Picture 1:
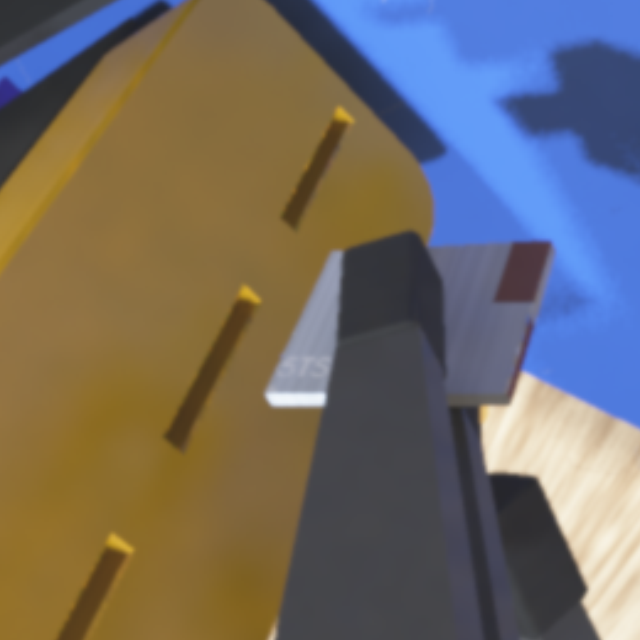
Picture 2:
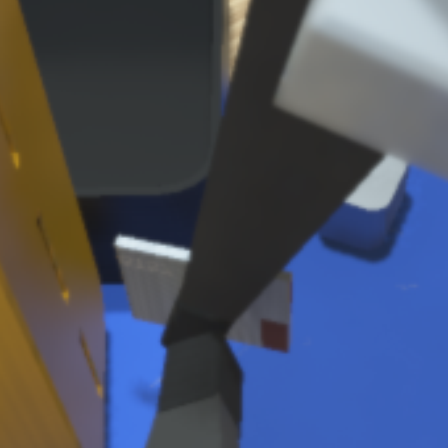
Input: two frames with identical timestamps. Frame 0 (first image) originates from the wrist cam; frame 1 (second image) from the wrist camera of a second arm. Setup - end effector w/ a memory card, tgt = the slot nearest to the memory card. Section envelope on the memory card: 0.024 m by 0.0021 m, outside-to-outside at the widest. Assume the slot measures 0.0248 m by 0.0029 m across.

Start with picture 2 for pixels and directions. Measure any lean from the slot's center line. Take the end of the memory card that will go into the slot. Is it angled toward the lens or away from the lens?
Away from the lens

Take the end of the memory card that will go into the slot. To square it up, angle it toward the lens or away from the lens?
Toward the lens

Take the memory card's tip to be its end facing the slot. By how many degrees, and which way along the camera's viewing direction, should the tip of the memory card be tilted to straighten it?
12° toward the camera

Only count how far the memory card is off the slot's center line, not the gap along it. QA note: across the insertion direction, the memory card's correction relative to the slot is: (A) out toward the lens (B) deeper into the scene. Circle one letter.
A

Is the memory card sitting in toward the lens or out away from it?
out

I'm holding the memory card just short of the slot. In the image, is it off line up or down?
down

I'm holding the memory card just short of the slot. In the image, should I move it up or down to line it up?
up

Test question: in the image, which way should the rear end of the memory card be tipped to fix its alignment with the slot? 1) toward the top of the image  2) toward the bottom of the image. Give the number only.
1
